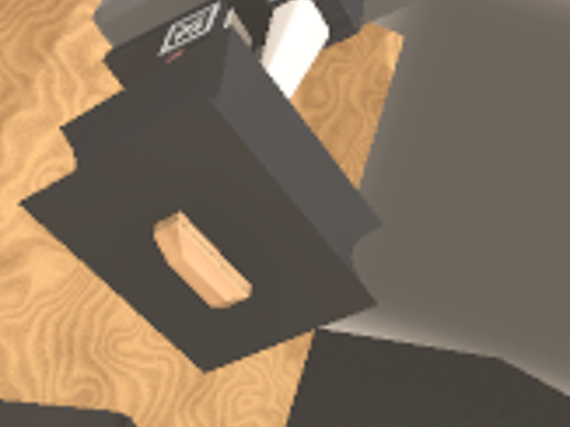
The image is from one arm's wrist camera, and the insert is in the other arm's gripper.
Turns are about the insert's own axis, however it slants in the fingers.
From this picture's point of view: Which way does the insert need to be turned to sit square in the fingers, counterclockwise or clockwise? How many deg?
5° clockwise

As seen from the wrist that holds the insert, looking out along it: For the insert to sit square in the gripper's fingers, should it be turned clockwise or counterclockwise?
counterclockwise
